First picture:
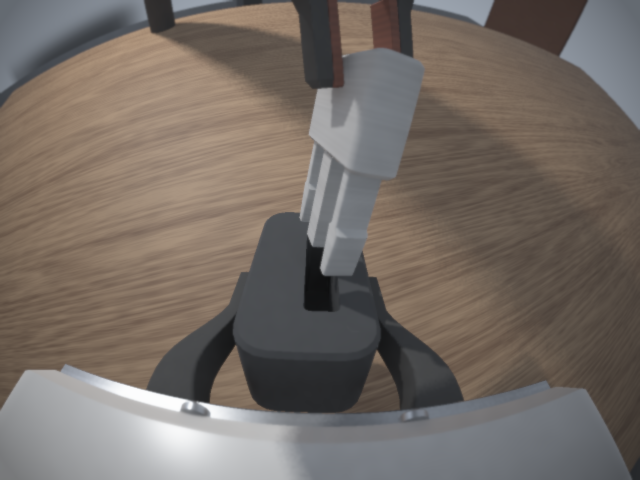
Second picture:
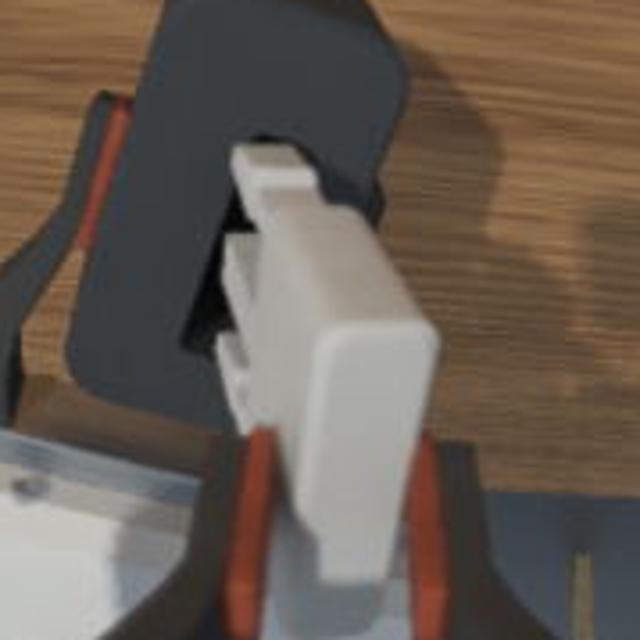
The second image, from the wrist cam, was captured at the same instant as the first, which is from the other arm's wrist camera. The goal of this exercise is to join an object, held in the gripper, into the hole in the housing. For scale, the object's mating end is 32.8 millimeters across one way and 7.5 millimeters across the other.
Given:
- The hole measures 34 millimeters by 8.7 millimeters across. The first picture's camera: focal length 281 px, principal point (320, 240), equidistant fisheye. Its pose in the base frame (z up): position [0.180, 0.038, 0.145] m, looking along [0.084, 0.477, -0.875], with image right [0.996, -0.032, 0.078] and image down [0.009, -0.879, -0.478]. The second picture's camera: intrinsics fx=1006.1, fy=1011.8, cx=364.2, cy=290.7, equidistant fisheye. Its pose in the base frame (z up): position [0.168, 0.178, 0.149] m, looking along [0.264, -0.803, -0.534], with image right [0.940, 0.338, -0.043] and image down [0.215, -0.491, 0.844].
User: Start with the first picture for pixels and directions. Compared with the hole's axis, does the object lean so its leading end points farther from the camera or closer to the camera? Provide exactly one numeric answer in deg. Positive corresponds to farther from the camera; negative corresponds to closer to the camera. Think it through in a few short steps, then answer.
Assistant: If it were straight, the object would be seen about 58° from end-on
It's seen about 61° from end-on
Its rear end leans 61 - 58 = 3° farther from the camera, so its leading end points closer to the camera
Final answer: -3
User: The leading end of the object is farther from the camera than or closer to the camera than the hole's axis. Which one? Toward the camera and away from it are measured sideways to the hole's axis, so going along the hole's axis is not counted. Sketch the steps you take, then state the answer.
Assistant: The first picture: leading end at (322, 242), hole at (321, 266)
The second picture: leading end at (253, 255), hole at (243, 254)
Let g be the gap along the axis, d the offset away from the first picture's camera, and s the offset to the right in the first picture
s ≈ -0.1 mm
In the first picture it looks 6.6 mm out along the axis: 0.8 g + 0.6 d = 6.6
In the second picture it looks 0.1 mm out along the axis: 0.46 g - 0.81 d + 0.36 s = 0.1
Solving: g = 5.9 mm, d = 3.2 mm
Final answer: Farther
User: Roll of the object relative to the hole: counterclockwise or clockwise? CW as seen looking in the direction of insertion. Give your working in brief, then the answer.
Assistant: Across its leading end, its midline runs from (309, 241) to (335, 242)
Matched to the hole, that would run from (309, 239) to (335, 244)
So it's rolled about 14° counterclockwise
Final answer: Counterclockwise
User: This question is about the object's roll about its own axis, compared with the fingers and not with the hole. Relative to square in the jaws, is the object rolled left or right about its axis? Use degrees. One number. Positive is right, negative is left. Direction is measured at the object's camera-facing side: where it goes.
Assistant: -6
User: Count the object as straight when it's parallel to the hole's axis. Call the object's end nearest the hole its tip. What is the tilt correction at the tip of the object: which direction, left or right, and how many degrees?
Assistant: Right, 8°
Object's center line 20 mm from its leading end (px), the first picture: (339, 171)
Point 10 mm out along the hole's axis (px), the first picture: (323, 234)
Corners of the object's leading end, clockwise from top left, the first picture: (299, 216), (321, 218), (353, 275), (323, 275)
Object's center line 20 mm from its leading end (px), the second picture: (287, 339)
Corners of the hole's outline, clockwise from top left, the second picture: (254, 130), (318, 150), (234, 365), (176, 349)
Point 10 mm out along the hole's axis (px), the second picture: (245, 292)
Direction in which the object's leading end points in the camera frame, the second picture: [-0.28, -0.49, 0.83]
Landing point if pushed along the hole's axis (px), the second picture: (252, 234)
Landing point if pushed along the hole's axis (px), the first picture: (321, 259)
